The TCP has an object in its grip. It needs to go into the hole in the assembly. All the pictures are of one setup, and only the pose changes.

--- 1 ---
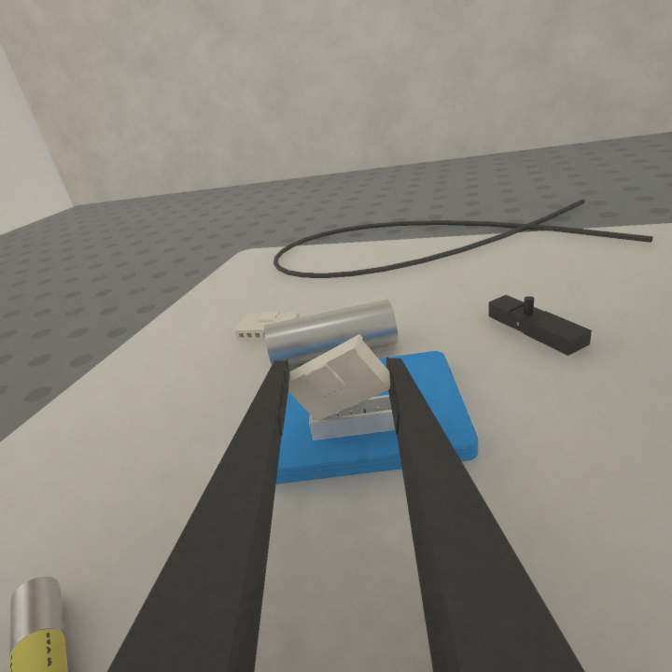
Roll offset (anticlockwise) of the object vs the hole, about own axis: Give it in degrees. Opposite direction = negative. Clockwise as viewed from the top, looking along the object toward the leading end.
-17.4

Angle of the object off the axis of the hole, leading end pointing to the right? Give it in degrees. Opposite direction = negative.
29.3

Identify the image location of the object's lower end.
(354, 399)

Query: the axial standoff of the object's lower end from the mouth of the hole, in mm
10.2 mm

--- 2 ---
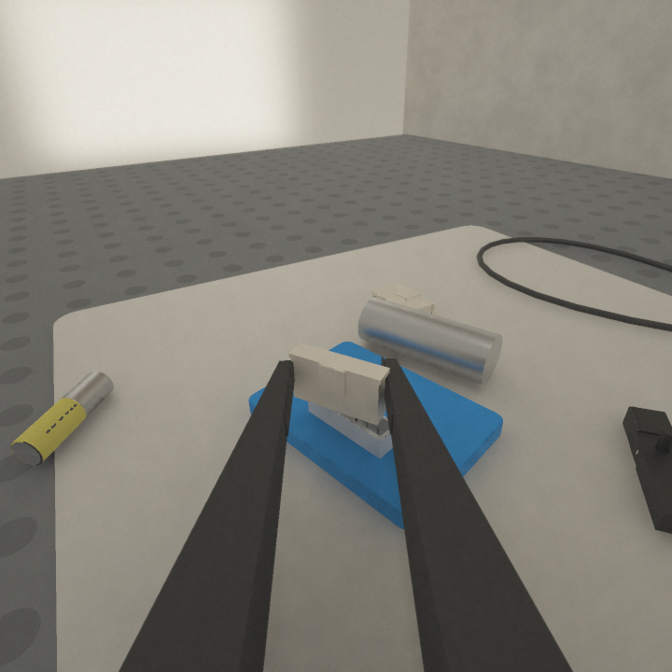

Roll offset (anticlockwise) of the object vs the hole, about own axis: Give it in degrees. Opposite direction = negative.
15.9

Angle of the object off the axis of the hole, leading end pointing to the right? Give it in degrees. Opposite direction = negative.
0.0

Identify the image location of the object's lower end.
(338, 404)

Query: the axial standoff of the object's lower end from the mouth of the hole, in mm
4.1 mm
